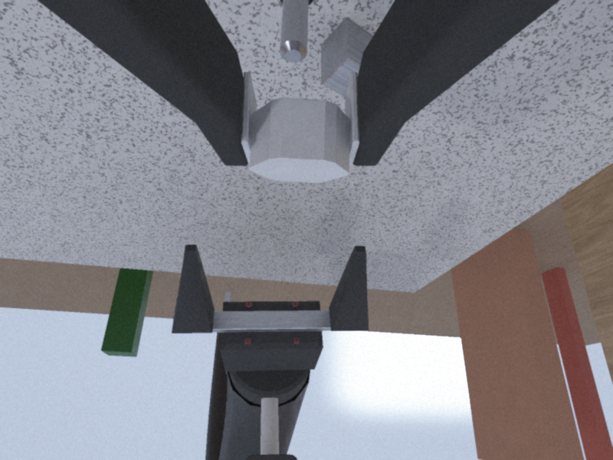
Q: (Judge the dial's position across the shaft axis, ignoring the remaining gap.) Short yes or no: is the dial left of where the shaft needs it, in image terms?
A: No
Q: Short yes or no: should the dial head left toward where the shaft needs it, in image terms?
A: Yes
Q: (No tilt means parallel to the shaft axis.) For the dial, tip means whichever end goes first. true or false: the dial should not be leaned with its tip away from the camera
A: false
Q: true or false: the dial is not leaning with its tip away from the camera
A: true
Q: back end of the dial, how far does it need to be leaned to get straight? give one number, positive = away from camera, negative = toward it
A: -19°
